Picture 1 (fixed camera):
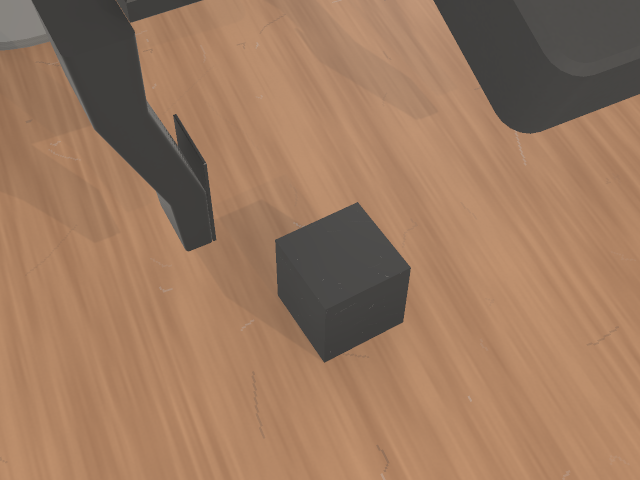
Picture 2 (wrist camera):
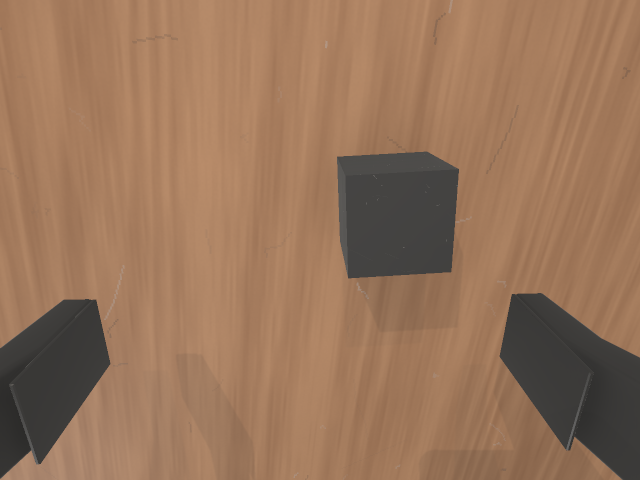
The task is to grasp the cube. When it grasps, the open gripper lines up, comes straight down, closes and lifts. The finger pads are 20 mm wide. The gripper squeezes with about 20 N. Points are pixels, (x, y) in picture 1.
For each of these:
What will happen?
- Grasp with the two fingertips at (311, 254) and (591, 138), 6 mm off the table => A finger hits the cube on the way in.
